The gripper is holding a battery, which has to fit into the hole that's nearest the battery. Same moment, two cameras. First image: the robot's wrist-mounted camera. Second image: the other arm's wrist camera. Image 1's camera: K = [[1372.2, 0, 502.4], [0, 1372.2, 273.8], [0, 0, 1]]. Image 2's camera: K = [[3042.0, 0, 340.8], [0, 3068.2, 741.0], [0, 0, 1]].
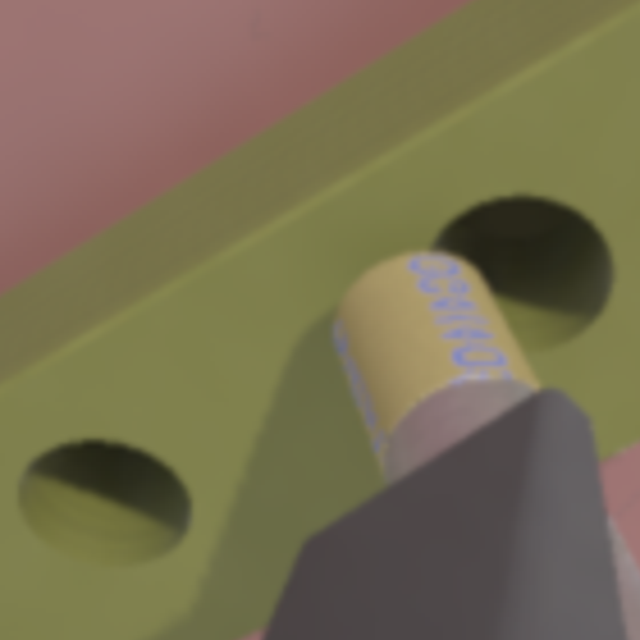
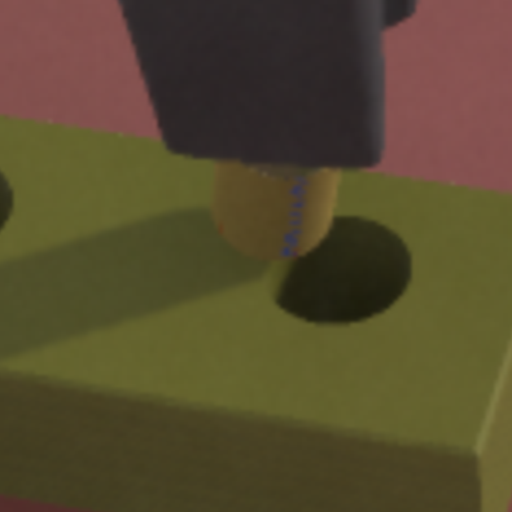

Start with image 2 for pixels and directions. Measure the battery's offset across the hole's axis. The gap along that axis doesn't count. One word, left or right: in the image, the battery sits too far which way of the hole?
left
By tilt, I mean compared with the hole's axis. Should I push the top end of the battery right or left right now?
Left
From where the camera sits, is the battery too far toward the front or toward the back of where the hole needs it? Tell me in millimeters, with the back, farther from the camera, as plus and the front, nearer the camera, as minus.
+5 mm
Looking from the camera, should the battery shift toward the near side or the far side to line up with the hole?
Near side
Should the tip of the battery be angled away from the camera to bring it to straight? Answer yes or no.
no
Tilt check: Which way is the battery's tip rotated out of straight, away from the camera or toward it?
The tip is rotated 14° away from the camera.
